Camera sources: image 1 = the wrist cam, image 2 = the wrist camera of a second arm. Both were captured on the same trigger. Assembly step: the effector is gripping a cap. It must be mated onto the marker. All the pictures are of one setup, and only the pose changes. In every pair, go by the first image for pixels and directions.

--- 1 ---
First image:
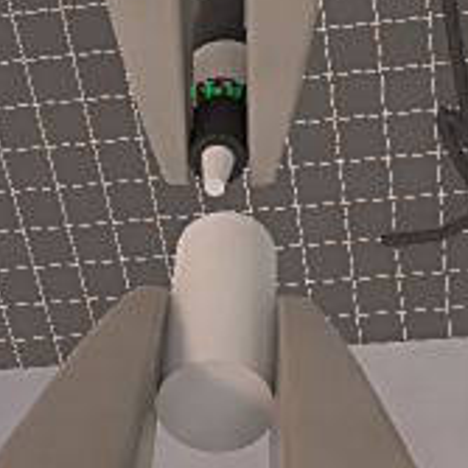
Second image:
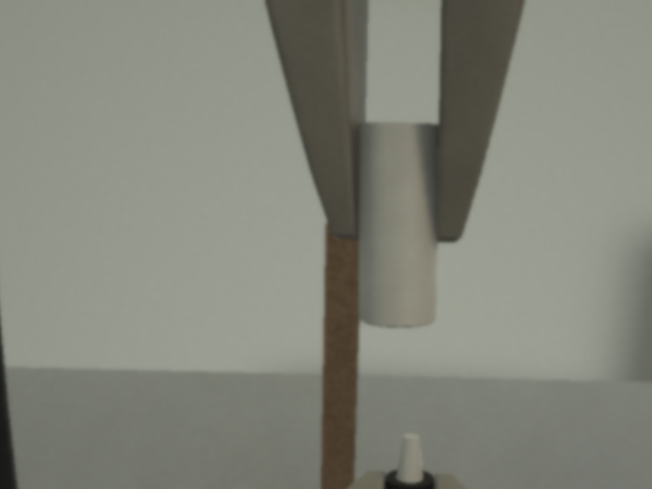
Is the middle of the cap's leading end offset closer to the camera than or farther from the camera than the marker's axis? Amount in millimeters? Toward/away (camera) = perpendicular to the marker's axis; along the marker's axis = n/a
4.0 mm closer

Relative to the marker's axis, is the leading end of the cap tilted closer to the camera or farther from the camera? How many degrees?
2 degrees farther

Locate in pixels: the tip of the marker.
(214, 187)

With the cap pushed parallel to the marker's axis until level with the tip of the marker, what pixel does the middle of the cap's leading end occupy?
(234, 166)

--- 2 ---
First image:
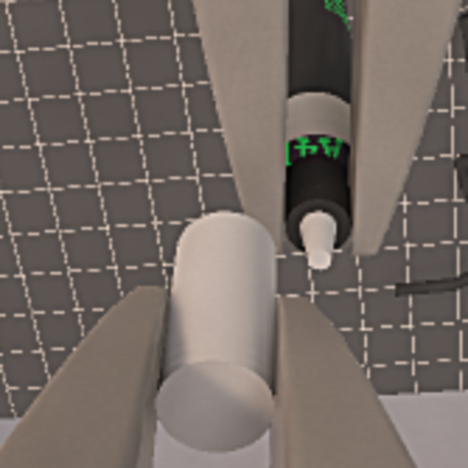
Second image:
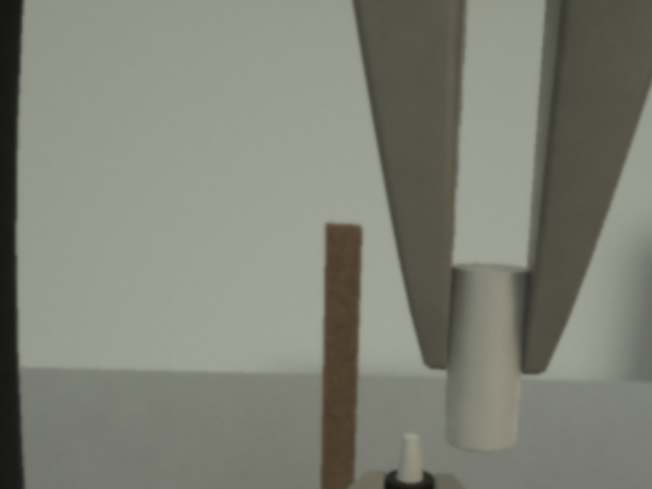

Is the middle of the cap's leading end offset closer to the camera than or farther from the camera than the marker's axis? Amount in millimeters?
1.2 mm closer

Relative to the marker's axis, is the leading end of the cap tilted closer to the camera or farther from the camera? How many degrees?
0 degrees

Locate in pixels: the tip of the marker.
(319, 260)

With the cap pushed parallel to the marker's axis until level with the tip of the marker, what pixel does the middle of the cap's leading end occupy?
(226, 251)

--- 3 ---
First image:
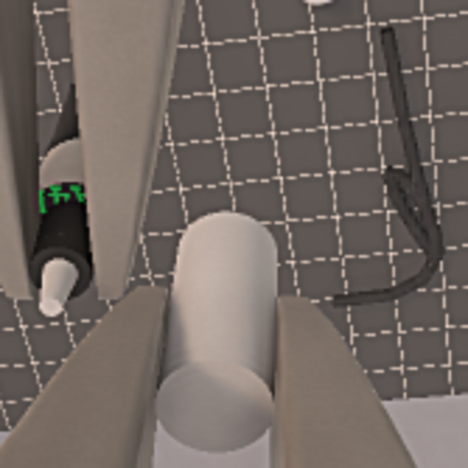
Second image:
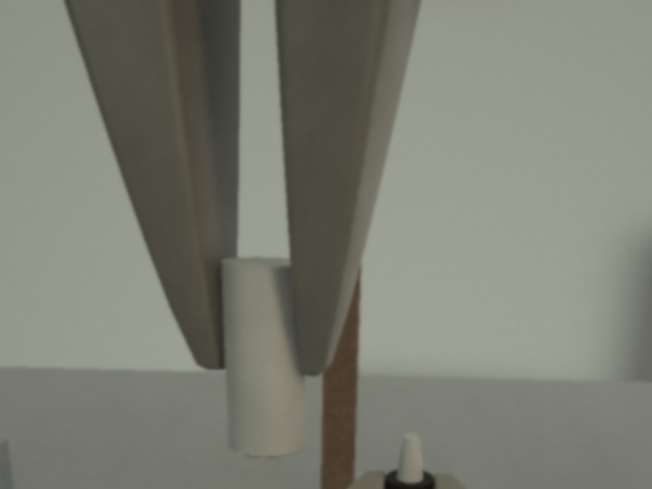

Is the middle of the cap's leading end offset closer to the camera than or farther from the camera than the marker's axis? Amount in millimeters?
14.8 mm closer

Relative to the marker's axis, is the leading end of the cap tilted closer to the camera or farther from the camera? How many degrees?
0 degrees

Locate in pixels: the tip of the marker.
(50, 307)

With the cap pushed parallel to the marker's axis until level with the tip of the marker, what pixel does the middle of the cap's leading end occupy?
(228, 249)
